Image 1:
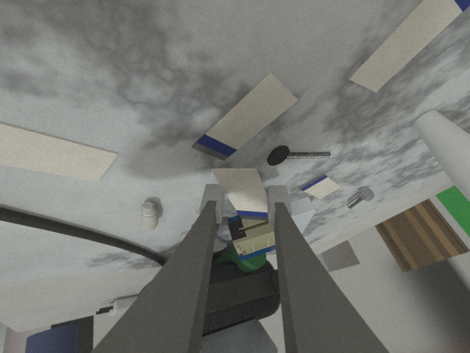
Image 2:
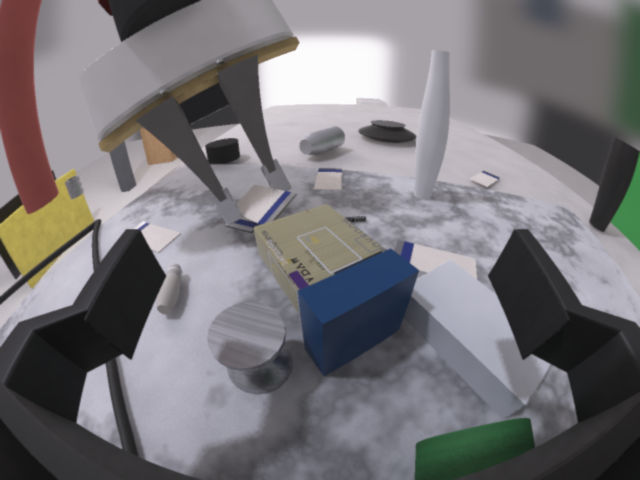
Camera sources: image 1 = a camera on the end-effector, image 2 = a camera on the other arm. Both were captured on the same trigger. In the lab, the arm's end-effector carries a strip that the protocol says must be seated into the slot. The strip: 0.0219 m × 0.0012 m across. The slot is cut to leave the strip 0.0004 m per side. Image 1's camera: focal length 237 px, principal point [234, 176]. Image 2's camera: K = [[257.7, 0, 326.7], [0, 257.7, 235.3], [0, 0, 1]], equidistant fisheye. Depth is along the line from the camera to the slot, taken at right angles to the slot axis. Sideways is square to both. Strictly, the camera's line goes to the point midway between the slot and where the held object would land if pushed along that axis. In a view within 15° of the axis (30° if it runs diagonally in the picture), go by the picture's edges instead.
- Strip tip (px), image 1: [258, 219]
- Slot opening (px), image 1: [256, 225]
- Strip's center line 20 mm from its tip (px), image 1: [249, 201]
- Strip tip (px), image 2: [282, 210]
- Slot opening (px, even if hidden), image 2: [293, 228]
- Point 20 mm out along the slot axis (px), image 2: [276, 209]
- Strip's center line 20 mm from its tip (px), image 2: [263, 204]
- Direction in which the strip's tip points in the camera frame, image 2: [0.66, 0.25, -0.71]
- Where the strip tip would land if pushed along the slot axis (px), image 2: [296, 224]
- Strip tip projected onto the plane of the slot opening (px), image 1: [258, 227]
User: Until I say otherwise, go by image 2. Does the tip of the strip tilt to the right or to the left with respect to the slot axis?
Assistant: Right
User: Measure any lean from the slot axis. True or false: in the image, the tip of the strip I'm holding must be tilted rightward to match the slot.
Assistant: False
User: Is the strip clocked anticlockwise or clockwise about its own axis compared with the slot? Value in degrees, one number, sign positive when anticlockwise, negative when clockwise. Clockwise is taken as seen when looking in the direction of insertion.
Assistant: -29
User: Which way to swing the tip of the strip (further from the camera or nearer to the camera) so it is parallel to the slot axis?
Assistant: Further
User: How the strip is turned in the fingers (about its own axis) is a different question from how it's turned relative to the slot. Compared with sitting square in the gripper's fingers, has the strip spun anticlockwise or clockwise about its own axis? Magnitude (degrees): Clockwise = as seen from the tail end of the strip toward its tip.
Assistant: Clockwise, 13°
